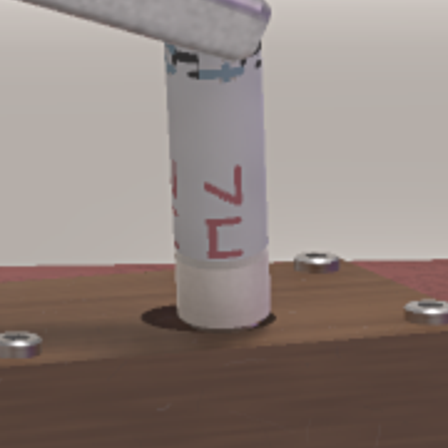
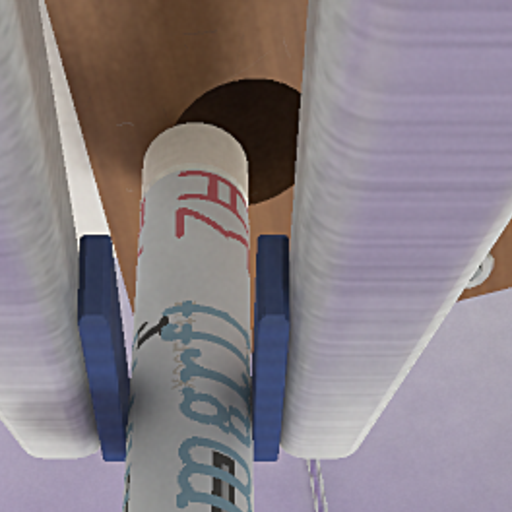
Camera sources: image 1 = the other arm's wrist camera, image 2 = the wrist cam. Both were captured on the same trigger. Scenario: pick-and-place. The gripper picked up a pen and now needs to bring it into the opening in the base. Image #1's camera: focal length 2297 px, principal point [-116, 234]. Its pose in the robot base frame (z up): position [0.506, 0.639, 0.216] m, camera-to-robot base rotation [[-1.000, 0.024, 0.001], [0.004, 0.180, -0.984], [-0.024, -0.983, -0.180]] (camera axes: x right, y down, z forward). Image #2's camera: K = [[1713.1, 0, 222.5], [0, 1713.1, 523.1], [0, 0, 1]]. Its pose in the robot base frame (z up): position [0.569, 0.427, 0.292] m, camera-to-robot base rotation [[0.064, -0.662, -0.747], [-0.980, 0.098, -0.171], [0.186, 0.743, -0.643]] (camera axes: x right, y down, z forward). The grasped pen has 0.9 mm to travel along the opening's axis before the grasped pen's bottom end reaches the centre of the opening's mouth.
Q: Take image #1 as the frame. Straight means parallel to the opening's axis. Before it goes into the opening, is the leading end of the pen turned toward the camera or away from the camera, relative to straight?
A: away

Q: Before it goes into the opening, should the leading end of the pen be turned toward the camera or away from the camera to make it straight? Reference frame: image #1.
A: toward

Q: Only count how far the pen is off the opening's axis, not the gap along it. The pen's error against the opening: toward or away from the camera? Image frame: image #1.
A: Toward

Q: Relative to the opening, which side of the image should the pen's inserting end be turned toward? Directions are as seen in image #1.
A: Left

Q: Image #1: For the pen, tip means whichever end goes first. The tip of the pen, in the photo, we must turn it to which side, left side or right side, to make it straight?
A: left

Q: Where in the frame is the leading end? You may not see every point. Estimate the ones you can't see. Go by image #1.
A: [224, 318]

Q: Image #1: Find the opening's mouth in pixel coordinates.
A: [207, 317]

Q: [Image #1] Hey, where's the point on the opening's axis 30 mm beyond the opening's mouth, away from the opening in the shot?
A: [208, 43]

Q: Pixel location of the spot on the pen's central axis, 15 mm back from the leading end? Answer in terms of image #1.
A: [218, 187]

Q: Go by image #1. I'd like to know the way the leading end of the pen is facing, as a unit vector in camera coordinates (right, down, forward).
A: [0.09, 0.93, 0.36]

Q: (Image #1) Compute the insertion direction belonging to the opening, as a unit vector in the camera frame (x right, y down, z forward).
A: [0.02, 0.98, 0.18]

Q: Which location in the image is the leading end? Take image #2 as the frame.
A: [195, 162]

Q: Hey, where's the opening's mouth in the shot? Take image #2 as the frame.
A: [244, 144]

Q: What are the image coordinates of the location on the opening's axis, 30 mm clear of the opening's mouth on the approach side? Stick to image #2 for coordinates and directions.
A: [314, 358]

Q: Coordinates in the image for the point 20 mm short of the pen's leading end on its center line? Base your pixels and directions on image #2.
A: [192, 289]

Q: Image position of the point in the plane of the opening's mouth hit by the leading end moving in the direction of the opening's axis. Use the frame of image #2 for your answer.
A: [193, 156]

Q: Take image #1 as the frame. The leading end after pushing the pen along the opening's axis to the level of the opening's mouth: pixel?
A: [224, 326]

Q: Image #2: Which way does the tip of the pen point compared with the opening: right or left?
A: Right
